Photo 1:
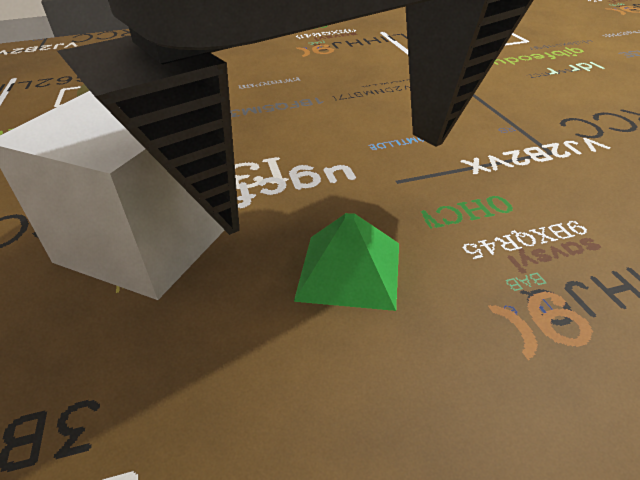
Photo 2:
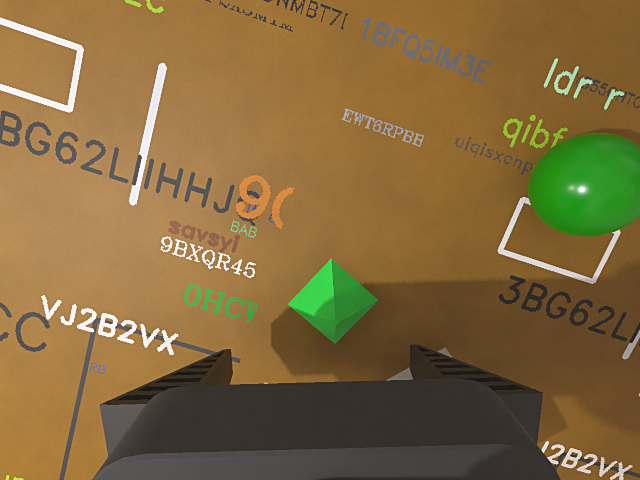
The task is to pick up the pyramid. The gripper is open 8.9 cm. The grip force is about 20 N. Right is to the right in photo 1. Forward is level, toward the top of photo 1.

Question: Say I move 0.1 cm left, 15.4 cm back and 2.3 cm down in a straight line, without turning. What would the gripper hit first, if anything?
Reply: The ball
